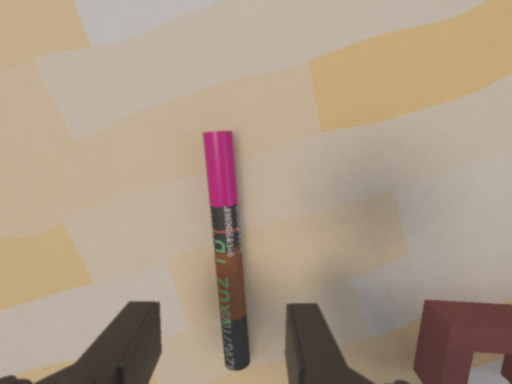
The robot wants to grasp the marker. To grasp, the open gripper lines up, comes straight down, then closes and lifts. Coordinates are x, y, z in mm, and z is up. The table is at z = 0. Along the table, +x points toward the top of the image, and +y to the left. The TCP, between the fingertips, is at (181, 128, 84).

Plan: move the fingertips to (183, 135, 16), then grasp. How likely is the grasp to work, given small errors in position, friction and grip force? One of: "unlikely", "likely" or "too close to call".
unlikely

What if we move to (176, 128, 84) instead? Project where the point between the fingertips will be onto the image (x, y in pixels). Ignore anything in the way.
(223, 341)

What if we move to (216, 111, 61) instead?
(270, 214)
